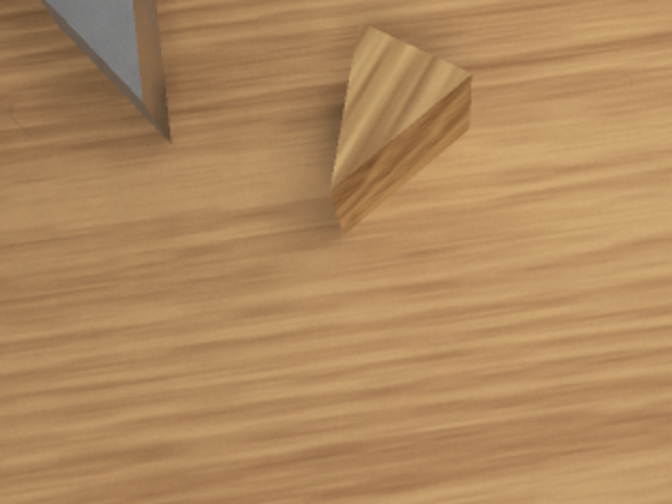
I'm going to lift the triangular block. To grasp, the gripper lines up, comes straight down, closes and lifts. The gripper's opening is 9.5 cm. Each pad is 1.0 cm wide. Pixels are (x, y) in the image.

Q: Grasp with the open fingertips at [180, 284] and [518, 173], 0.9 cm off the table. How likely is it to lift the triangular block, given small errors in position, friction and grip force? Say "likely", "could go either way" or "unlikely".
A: could go either way
